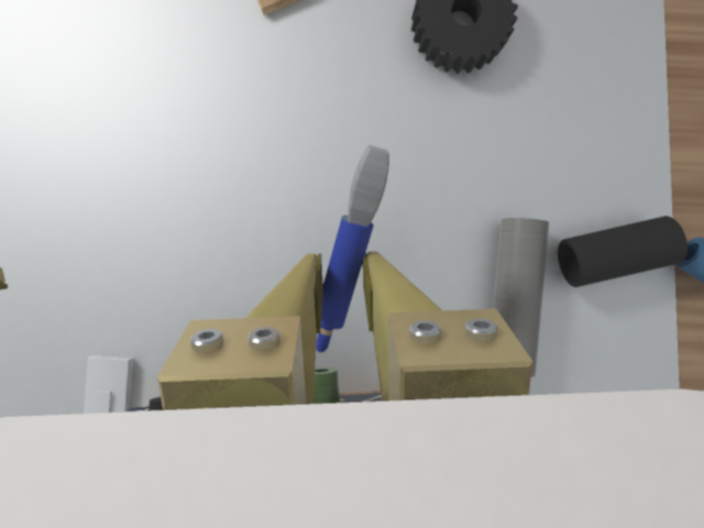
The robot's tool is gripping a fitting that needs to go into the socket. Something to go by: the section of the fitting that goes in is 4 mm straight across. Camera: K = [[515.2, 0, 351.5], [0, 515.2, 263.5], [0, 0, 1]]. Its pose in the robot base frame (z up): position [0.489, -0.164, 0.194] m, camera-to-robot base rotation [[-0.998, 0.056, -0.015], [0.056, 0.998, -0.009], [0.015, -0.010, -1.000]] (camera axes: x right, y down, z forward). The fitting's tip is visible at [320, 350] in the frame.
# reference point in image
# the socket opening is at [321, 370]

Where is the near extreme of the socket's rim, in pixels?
[321, 372]

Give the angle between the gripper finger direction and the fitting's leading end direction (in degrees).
89°

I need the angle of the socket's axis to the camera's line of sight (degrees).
79°

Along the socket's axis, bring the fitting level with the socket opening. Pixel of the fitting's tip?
[321, 370]

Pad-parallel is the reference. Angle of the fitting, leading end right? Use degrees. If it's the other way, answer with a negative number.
-17

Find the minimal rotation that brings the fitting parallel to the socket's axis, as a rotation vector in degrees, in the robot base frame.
[21, 0, 18]

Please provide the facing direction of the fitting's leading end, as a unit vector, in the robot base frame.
[0.31, 0.88, -0.36]

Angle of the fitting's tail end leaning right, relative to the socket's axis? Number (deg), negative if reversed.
17

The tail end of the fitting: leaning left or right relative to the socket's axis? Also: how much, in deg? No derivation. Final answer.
right, 17°

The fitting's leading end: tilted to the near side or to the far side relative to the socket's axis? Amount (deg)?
far side, 23°

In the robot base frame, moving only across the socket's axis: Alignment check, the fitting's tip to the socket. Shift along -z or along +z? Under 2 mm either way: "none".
none

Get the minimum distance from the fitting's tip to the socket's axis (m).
0.0000 m
